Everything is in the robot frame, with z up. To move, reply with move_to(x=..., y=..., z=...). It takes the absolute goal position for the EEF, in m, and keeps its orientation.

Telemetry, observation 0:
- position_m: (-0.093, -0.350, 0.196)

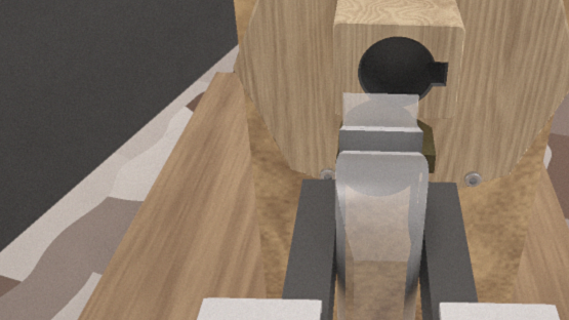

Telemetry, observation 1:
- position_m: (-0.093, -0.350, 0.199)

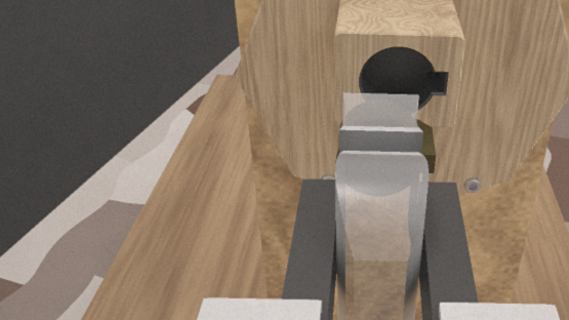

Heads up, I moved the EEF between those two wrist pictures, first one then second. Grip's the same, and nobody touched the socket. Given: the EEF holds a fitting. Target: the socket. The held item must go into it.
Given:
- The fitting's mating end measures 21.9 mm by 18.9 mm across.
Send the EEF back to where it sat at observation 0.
move_to(x=-0.093, y=-0.350, z=0.196)
